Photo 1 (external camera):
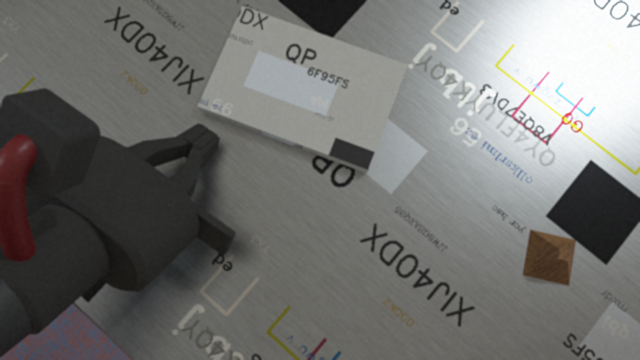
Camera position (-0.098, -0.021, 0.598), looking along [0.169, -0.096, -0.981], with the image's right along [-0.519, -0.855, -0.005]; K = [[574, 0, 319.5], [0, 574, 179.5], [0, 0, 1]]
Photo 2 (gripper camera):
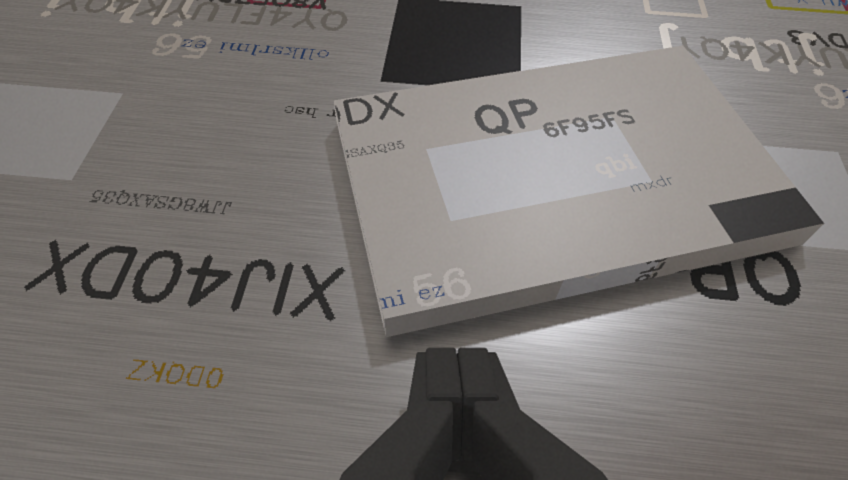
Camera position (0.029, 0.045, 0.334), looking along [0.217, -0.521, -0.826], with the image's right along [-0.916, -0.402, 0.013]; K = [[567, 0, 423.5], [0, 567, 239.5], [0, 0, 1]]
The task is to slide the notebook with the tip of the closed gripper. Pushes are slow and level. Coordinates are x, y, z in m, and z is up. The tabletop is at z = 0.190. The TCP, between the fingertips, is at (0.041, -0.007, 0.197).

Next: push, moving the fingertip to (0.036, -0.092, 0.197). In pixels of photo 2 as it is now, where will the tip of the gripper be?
(564, 153)

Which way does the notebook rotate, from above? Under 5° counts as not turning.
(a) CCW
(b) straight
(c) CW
c

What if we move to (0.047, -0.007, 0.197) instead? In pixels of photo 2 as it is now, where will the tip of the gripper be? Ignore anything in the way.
(433, 368)

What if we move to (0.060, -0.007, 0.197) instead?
(385, 345)

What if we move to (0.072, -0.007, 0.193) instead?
(347, 337)
